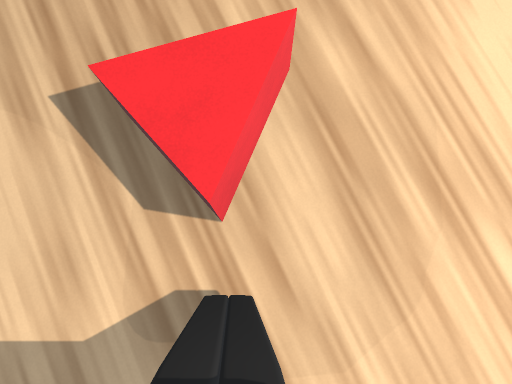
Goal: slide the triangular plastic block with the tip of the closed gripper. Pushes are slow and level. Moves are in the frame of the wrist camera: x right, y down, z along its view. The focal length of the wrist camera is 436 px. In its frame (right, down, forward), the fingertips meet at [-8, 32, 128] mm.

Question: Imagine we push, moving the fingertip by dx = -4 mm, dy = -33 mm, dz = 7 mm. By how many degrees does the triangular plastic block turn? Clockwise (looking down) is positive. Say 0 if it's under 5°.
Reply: 0

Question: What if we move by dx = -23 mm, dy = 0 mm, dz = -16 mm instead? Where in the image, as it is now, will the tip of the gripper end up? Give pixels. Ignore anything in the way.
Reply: [135, 315]

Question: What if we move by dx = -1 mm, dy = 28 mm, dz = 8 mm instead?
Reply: [227, 381]
